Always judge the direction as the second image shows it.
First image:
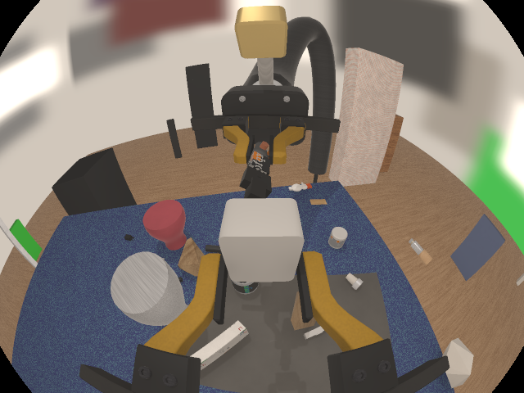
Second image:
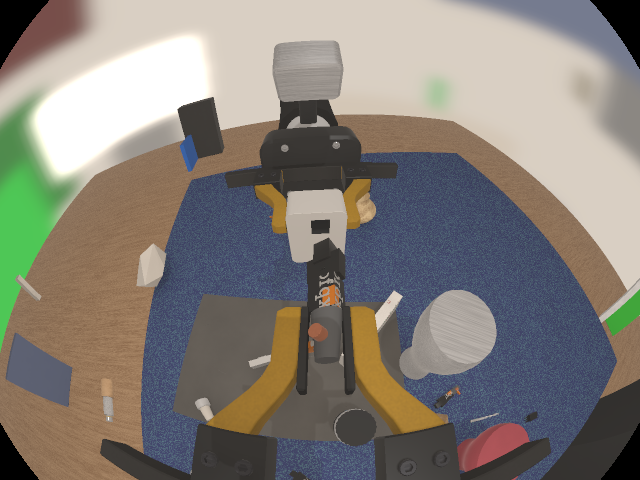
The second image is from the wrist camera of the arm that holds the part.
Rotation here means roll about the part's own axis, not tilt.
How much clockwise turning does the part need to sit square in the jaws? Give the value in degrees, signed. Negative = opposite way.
30.5
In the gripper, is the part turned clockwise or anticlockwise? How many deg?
30.5° anticlockwise
